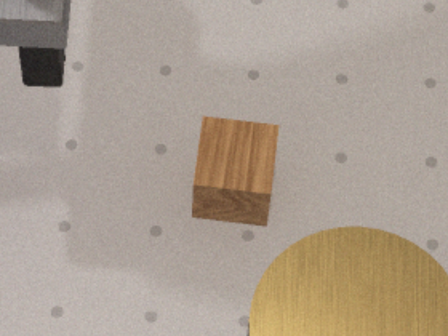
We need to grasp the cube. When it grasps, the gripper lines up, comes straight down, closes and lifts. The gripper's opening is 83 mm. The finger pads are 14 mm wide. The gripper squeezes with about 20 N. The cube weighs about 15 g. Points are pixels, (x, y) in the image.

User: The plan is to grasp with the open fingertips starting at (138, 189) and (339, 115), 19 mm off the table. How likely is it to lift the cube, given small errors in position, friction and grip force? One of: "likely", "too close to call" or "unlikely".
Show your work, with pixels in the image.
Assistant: Way in: clear.
The fingers overlap it by 10 mm from their tips.
Width at the pads: 36 mm
Once gripped, the pads press on it about 10° from head-on.
Weight: about 15 g
Center of mass: (235, 171), 5 mm horizontally from the middle of where it's gripped
The pads can hold that.
Answer: likely
